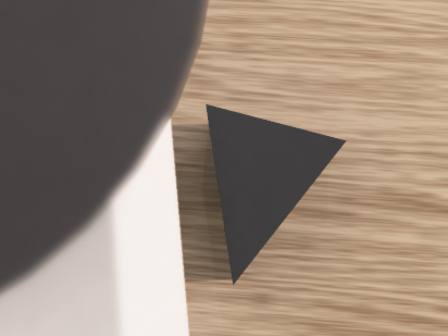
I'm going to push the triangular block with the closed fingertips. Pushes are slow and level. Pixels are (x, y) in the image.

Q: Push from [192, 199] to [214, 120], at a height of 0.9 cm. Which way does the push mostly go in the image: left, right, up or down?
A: up

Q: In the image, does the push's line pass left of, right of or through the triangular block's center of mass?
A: Left of it

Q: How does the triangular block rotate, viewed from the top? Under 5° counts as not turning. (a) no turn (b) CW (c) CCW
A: b
